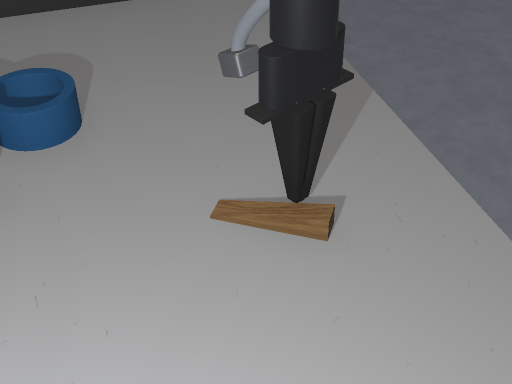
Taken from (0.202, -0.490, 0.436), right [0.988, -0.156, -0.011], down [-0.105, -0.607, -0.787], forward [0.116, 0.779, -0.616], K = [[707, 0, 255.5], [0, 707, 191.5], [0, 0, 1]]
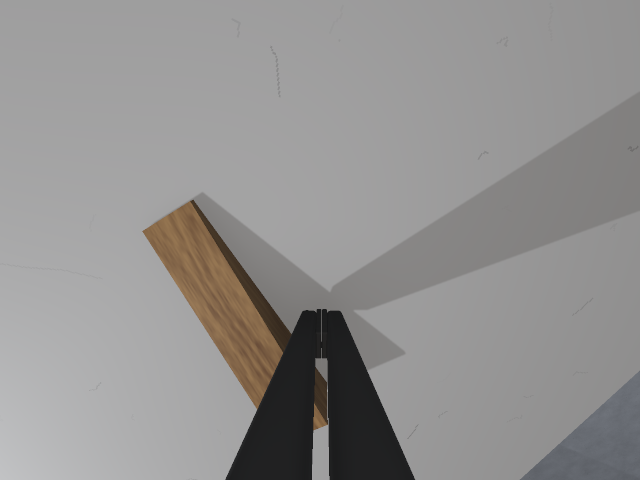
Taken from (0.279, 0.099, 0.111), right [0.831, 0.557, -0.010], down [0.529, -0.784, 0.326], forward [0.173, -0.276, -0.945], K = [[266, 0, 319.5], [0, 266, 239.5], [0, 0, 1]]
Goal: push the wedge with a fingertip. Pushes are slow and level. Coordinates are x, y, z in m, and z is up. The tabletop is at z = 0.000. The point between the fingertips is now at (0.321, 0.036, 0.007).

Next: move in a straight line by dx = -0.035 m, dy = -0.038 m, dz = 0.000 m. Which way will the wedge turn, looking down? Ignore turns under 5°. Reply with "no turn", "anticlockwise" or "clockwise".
anticlockwise

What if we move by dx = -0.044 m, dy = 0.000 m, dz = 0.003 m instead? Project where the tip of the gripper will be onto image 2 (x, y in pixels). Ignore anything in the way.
(236, 275)
